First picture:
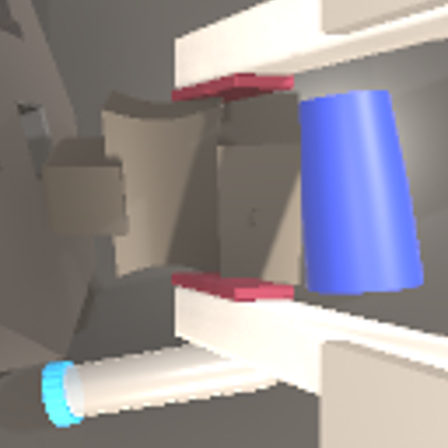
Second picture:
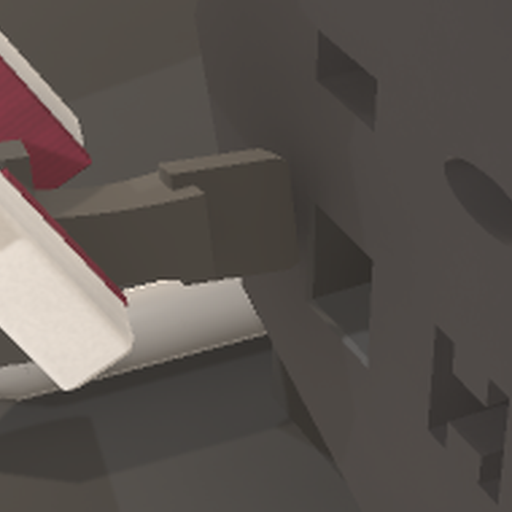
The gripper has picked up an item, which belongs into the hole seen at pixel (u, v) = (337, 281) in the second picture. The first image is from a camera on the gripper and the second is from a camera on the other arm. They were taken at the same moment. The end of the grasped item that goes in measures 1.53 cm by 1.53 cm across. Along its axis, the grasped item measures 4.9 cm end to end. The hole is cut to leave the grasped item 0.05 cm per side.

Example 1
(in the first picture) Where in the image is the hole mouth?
(39,139)

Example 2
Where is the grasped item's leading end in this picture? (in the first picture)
(53,184)

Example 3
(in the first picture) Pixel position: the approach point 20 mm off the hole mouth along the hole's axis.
(125,112)

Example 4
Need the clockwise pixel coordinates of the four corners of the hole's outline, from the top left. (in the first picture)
(17,101), (42,108), (60,175), (36,174)

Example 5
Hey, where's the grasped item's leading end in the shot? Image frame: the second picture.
(285,205)

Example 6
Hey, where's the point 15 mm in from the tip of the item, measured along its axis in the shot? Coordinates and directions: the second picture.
(179,222)

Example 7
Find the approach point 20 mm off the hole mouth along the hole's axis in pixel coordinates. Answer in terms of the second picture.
(206,319)

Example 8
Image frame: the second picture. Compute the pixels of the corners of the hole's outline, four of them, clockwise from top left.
(311,203), (370,261), (364,360), (308,300)

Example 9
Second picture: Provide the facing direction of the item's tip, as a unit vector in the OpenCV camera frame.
[0.99, -0.15, 0.01]

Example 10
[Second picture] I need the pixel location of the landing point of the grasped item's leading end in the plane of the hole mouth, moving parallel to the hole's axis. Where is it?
(301,201)

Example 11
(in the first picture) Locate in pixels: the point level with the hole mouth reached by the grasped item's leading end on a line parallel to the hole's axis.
(42,188)

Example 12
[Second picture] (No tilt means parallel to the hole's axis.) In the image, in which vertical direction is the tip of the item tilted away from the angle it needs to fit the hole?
Down

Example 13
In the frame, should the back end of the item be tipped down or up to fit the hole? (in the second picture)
down

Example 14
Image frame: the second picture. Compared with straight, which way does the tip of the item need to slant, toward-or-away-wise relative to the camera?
Away from the camera

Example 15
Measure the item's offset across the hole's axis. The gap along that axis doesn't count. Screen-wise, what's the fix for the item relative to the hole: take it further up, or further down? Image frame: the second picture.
Take it further down on the screen.

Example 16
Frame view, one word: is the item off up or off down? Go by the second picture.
up

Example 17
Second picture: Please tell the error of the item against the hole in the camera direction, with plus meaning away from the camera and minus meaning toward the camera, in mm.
+4.8 mm

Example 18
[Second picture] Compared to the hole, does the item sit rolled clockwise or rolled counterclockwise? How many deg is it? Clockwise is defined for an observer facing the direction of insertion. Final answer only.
25.7° counterclockwise

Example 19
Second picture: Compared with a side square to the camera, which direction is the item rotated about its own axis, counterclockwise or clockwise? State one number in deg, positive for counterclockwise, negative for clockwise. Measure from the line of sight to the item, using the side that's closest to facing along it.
-7.9

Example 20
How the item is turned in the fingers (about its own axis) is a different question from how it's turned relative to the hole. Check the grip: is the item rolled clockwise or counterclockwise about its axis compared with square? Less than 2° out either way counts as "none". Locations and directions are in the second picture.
Counterclockwise
